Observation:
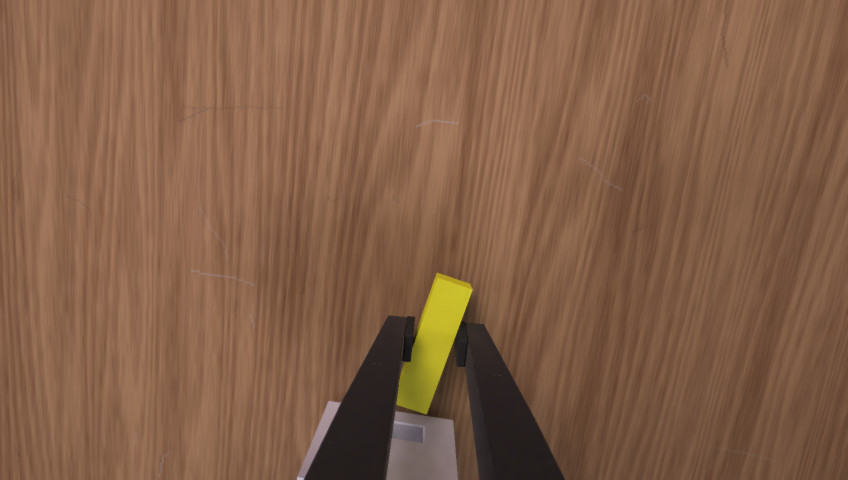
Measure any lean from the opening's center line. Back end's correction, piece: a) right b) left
b

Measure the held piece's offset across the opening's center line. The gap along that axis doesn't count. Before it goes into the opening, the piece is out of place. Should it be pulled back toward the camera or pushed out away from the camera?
Pulled back

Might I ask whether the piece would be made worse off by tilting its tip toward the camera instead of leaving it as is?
Yes

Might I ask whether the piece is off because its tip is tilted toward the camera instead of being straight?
Yes

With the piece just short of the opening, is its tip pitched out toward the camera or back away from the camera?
Out toward the camera
